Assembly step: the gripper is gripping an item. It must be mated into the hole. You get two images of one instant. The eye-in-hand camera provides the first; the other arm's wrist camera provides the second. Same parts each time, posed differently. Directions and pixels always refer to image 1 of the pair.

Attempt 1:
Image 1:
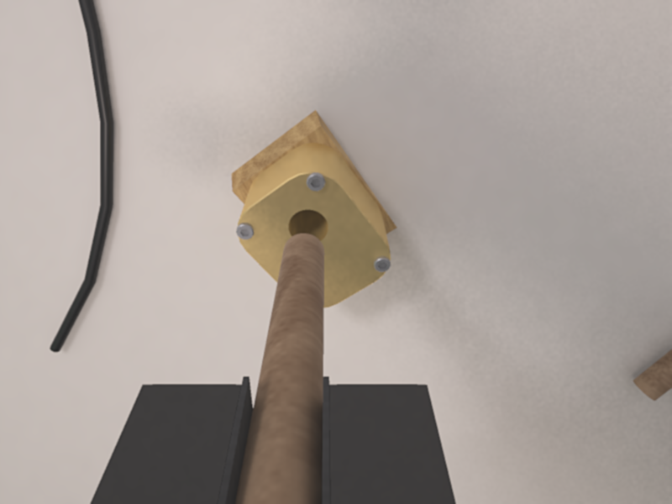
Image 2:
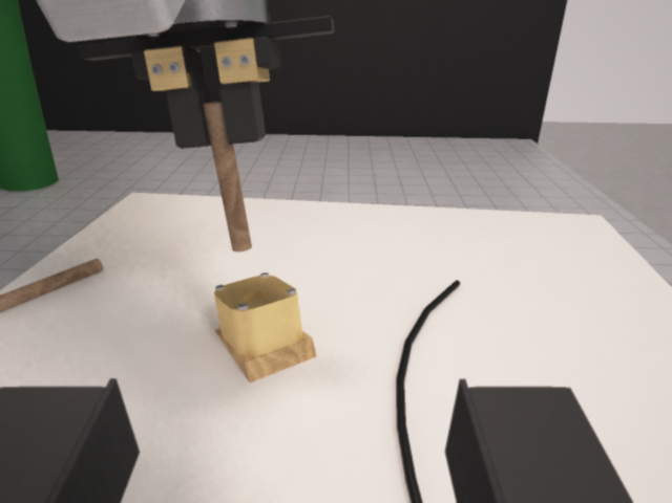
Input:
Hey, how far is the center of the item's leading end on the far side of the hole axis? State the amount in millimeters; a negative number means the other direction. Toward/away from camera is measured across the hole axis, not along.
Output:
-9.9
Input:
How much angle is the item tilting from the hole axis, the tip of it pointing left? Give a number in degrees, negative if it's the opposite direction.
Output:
-1

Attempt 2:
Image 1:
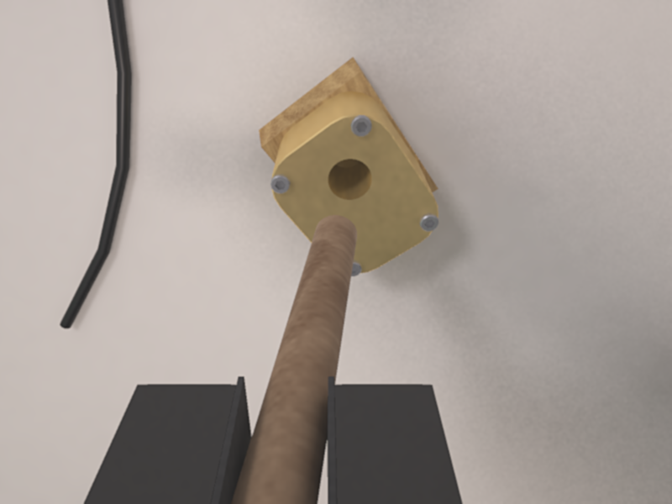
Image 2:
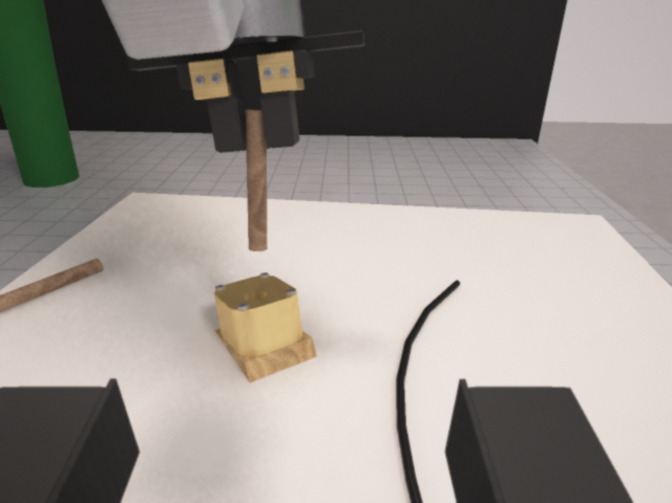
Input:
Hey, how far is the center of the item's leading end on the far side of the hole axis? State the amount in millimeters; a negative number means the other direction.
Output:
2.8
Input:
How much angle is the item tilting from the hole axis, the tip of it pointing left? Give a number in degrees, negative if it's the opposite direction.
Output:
-7

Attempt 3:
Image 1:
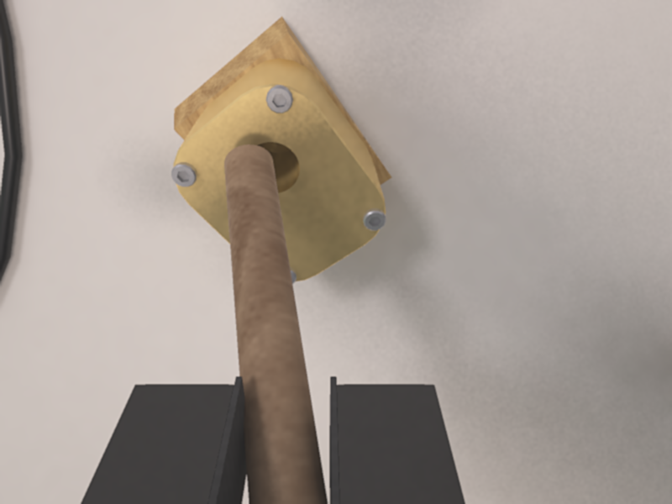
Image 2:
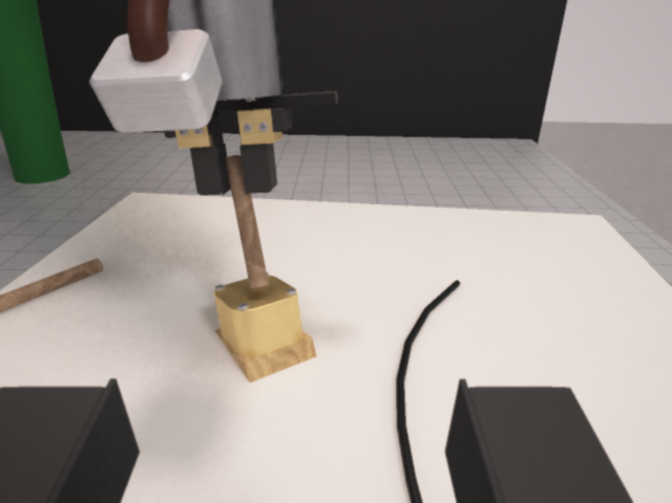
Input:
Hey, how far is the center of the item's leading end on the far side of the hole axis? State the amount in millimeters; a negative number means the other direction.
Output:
-2.8
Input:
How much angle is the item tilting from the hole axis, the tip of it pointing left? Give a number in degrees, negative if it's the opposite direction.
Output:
13

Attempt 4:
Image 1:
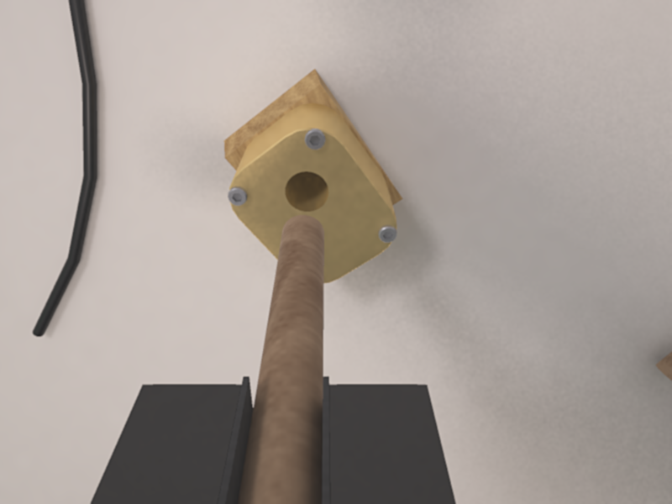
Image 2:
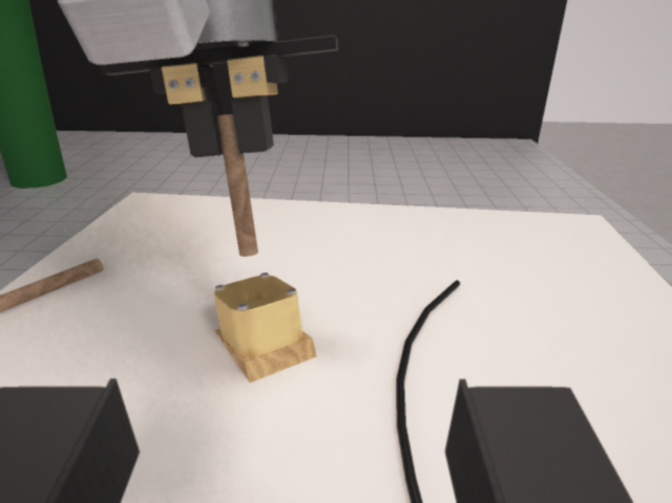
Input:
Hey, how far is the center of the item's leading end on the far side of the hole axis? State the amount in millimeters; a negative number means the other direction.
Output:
0.0
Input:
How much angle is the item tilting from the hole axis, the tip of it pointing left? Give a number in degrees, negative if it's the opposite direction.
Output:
0

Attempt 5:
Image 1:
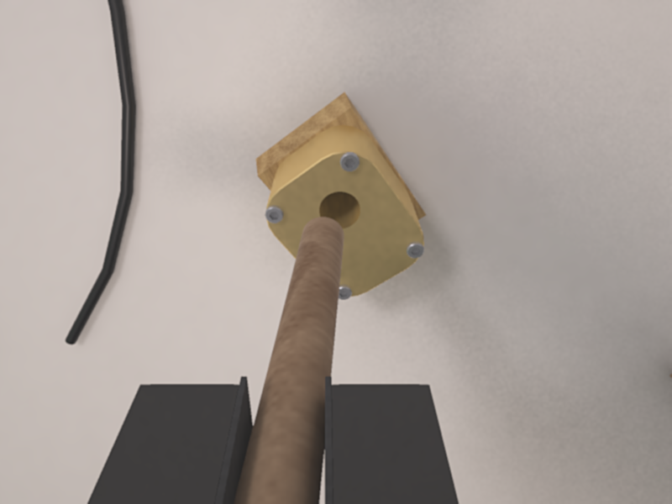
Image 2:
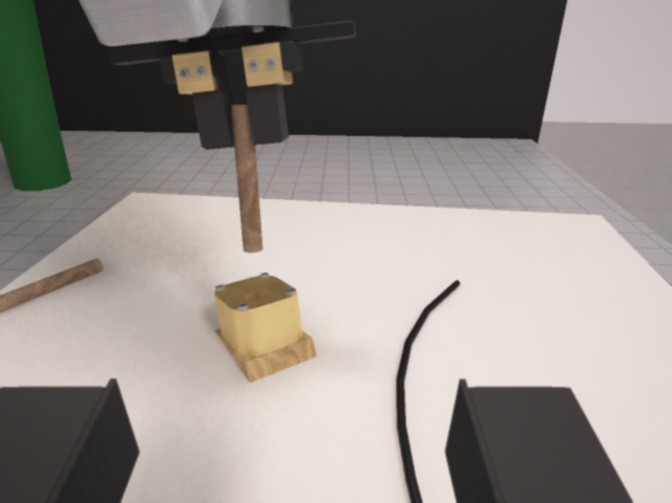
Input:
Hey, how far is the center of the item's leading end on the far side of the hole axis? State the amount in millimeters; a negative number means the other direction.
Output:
-7.3
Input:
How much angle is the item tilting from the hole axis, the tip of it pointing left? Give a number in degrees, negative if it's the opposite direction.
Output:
-4
